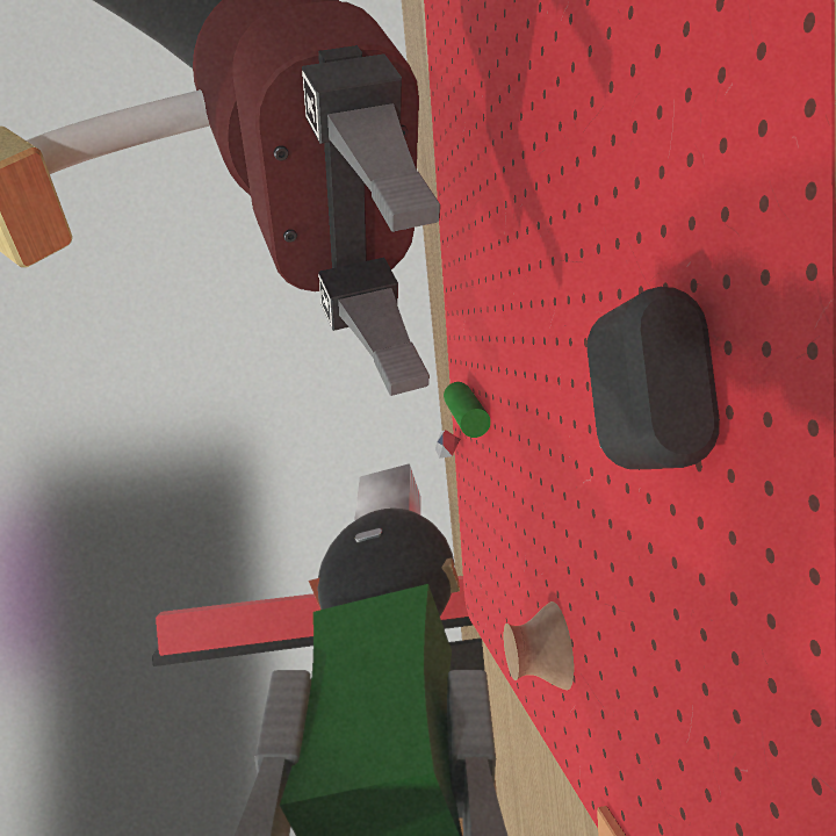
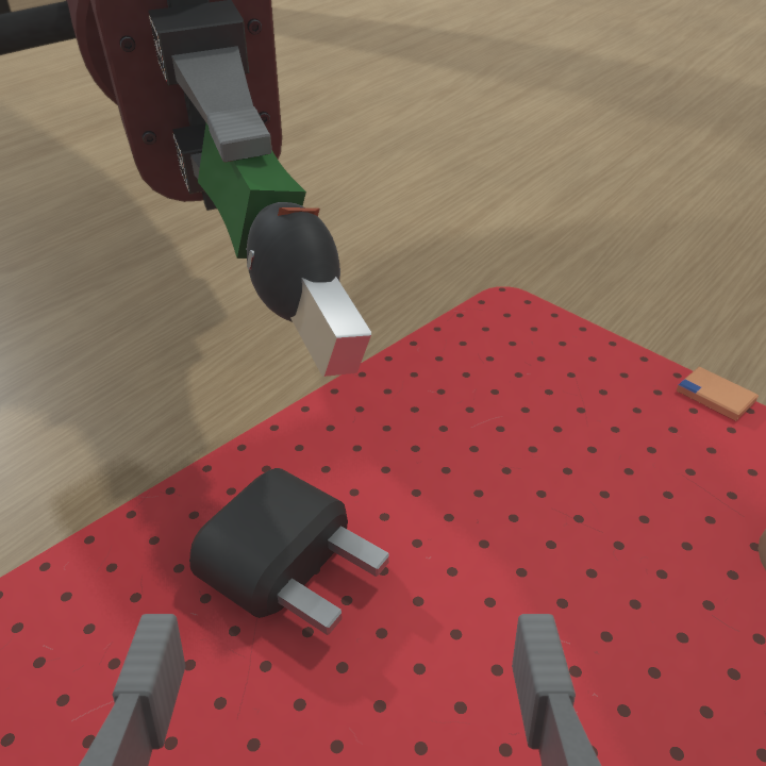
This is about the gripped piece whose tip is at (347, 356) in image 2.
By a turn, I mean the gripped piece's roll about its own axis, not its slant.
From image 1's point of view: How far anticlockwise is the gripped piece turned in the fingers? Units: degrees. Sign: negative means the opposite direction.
17
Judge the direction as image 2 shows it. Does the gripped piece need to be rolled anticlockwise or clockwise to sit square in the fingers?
anticlockwise
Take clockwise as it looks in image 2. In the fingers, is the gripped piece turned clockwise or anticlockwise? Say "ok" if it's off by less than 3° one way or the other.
clockwise
